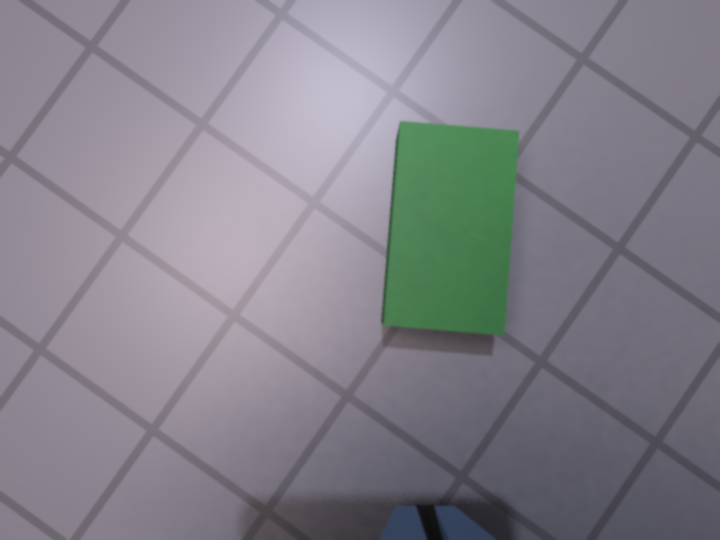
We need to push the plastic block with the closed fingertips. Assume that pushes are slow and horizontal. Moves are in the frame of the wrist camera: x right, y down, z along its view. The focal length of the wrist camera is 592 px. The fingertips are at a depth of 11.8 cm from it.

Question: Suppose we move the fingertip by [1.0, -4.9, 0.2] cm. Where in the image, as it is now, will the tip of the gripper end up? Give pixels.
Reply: [470, 274]

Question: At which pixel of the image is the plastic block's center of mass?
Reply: [446, 231]

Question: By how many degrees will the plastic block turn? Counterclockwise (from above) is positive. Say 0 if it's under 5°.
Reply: 7
